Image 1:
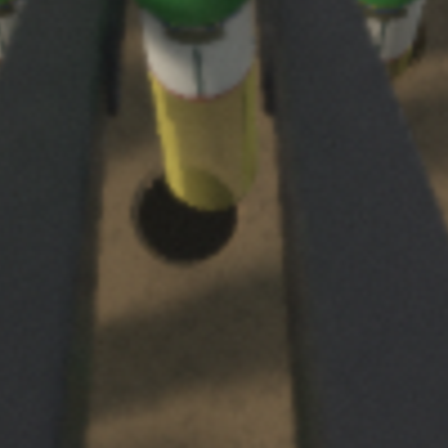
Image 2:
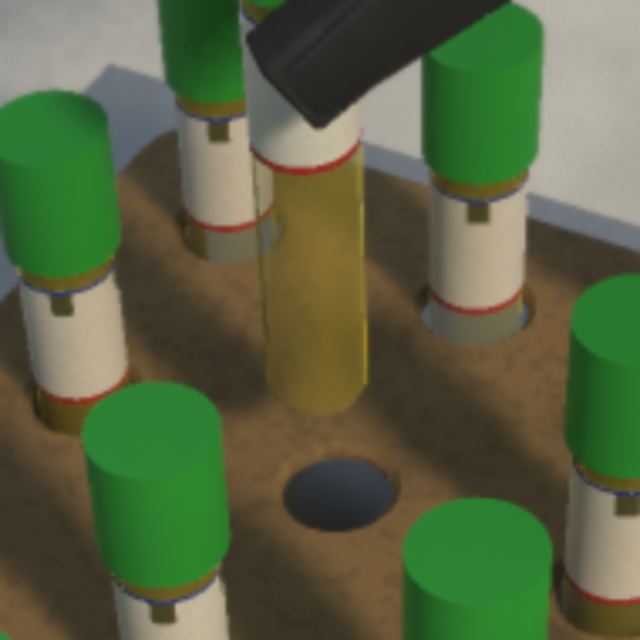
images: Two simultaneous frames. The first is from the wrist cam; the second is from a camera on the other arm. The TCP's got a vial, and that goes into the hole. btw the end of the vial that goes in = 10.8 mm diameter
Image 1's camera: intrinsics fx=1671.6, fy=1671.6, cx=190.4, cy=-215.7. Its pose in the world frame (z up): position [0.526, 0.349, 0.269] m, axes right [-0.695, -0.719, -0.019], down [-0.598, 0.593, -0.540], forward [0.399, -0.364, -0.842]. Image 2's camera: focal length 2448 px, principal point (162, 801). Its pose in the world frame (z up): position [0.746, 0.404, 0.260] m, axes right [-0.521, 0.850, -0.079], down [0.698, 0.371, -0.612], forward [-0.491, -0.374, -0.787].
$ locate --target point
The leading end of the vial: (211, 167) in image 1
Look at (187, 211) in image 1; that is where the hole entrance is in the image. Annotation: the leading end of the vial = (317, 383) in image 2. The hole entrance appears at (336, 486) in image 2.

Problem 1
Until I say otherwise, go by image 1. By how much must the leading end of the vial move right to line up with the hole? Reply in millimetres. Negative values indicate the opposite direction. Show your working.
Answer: Tip at (211, 167), hole at (187, 211)
Gap along the axis ≈ 12.9 mm
Pushed straight in, it lands at (212, 203)
Its miss has a component of 24.9 px right
Scale that way ≈ 8.04 px/mm
Offset = 24.9 / 8.04 = 3.1 mm
So: -3.1

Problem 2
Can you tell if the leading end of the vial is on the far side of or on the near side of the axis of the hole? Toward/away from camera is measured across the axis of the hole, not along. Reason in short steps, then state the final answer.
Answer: Image 1: tip at (211, 167), hole at (187, 211)
Image 2: tip at (317, 383), hole at (336, 486)
Let g be the gap along the axis, d the offset away from image 1's camera, and s the offset to the right in image 1
s ≈ 3.1 mm
In image 1 it looks 4.8 mm out along the axis: 0.32 g + 0.95 d - 0.02 s = 4.8
In image 2 it looks 11.1 mm out along the axis: 0.71 g - 0.22 d + 0.67 s = 11.1
Solving: g = 12.9 mm, d = 0.8 mm
So: Far side

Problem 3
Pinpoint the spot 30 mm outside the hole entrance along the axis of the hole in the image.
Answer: (182, 122)

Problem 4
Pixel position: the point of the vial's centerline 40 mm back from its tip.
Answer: (198, 20)

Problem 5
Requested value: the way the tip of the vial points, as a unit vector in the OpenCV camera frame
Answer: [0.04, 0.55, 0.83]

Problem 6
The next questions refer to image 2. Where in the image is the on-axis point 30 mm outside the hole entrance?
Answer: (330, 275)

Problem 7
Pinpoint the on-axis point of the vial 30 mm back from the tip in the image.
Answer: (306, 161)

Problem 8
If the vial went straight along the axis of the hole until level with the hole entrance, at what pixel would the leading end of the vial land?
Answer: (321, 469)

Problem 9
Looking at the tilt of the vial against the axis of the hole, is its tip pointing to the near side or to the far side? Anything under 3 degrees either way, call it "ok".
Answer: ok

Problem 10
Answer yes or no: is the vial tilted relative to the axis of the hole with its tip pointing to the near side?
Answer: No
